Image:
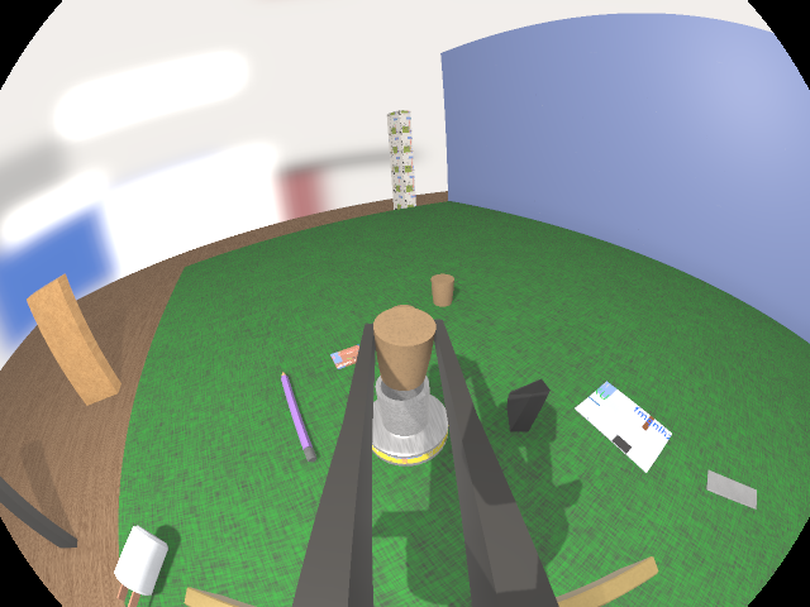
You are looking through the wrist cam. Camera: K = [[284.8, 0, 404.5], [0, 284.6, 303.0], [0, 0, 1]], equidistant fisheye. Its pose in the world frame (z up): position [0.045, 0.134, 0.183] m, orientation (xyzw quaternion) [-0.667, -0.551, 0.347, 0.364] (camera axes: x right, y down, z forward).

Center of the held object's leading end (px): [403, 373]
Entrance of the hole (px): [402, 384]
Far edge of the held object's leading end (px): [401, 357]
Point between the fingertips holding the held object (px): [403, 326]
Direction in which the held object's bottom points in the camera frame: [-0.03, 0.83, 0.56]
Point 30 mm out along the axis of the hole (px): [398, 347]
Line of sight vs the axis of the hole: 44.2 degrees
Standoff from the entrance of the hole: 24 mm
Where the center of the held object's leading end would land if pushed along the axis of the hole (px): [405, 402]
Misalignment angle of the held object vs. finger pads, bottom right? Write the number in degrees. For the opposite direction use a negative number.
-4.3
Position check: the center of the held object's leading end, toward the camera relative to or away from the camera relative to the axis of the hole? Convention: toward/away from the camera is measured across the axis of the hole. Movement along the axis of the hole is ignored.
Toward
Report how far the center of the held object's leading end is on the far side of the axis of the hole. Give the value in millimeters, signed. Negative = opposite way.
-15
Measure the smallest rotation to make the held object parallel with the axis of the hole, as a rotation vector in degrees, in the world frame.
[4, -5, 0]
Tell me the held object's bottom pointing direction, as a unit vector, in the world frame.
[-0.08, -0.08, -0.99]
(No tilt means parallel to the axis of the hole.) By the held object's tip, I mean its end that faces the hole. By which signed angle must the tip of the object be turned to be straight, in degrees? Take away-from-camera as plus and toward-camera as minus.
-4.5°
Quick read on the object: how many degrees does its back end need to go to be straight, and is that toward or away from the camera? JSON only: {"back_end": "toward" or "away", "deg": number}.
{"back_end": "away", "deg": 4.5}
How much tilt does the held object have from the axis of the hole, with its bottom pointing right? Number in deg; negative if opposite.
-4.8
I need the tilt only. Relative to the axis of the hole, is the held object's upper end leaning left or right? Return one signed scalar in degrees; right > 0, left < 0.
4.8
